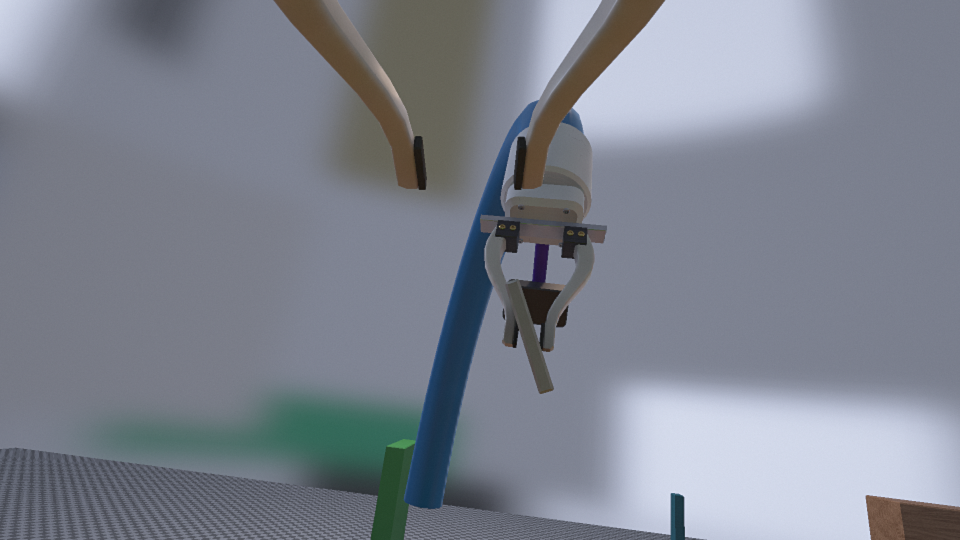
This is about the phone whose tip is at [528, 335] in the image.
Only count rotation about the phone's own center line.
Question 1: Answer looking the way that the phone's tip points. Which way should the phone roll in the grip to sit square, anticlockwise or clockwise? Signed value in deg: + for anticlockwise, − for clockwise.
24
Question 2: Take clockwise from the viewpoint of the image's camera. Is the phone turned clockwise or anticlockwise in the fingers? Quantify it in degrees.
24 deg anticlockwise
